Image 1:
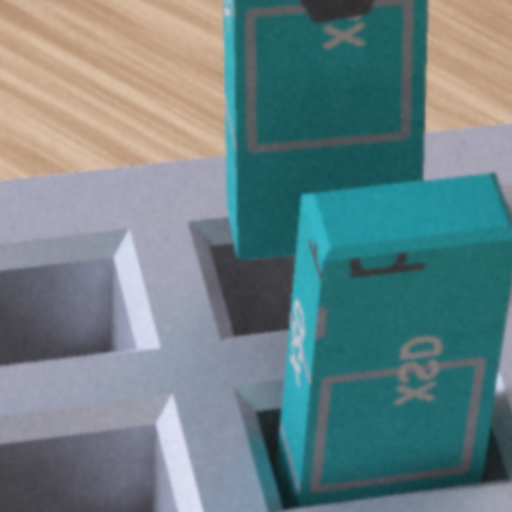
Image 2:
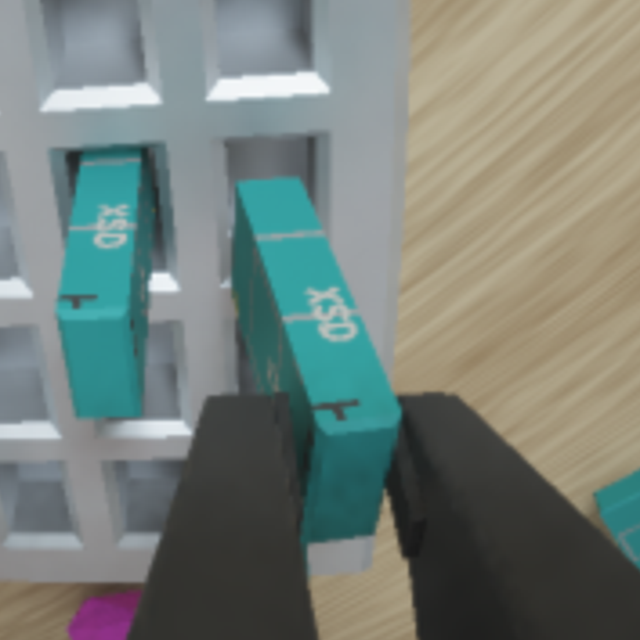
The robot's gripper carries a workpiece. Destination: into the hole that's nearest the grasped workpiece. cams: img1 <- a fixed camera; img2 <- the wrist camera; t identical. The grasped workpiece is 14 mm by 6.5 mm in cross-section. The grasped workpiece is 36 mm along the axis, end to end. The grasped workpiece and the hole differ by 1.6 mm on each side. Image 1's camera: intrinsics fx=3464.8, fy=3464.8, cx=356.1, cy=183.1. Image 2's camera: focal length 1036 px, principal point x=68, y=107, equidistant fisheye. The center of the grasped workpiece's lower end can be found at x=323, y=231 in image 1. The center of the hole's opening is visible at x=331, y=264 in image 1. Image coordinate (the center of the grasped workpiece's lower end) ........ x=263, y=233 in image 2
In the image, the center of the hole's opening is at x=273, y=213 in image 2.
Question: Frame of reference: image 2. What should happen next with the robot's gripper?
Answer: Swing the workpiece's rear end 8 deg left, pivoting on its leading end. Twist it 5 deg counterclockwise, as seen from its rear end. Move the workpiece 1.3 mm right and 1.4 mm farther from the camera. Then slide it straight in.
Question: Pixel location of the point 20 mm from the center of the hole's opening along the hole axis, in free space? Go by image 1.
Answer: x=350, y=78
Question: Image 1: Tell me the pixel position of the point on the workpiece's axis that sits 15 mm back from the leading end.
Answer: x=324, y=71
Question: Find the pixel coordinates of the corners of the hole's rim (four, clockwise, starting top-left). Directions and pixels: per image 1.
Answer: x=209, y=232, x=423, y=207, x=453, y=297, x=235, y=324
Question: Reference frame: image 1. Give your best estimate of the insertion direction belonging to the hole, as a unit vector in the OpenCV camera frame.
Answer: [-0.08, 0.70, 0.71]
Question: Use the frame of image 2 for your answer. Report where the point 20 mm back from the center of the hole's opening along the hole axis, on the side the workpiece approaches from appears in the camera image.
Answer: x=285, y=335
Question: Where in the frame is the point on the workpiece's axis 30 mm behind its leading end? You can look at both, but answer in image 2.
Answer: x=332, y=434
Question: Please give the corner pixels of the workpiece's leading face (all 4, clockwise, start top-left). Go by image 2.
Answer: x=240, y=183, x=290, y=179, x=283, y=280, x=236, y=284
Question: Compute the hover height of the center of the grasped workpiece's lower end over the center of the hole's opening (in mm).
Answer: 5.4 mm
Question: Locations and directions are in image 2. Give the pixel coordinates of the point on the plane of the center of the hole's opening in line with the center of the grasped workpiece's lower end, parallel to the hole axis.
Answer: x=260, y=204
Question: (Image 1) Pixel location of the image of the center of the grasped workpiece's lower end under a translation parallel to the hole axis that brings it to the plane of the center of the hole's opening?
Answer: x=318, y=279
